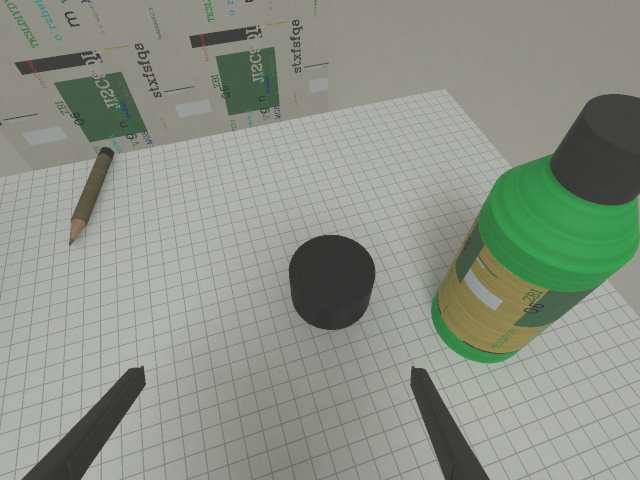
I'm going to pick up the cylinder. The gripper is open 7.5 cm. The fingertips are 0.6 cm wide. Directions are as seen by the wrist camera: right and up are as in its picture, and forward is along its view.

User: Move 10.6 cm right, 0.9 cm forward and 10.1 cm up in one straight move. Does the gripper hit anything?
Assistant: Yes.
